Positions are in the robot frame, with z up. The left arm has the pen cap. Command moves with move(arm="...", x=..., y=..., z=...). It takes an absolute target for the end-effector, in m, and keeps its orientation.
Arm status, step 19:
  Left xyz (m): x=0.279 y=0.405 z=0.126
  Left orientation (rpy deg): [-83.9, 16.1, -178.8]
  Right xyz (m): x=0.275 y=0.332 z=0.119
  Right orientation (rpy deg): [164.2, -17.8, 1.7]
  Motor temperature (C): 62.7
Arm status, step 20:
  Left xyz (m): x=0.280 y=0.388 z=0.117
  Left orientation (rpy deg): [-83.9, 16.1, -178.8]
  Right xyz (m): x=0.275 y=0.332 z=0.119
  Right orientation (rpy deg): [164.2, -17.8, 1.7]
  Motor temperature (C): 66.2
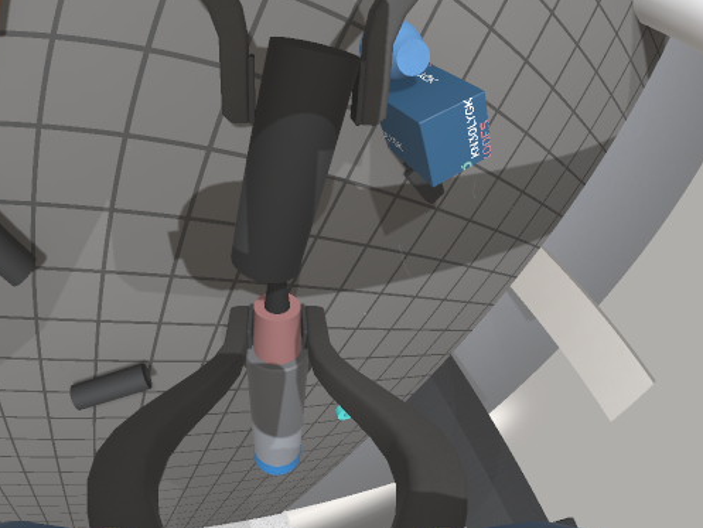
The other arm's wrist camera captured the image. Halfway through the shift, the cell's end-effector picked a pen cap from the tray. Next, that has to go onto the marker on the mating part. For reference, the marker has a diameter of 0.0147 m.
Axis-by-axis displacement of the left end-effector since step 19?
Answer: x=0.001 y=-0.017 z=-0.009
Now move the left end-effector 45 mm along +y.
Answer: move(arm="left", x=0.280, y=0.433, z=0.117)
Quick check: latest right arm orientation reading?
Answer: [164.2, -17.8, 1.7]
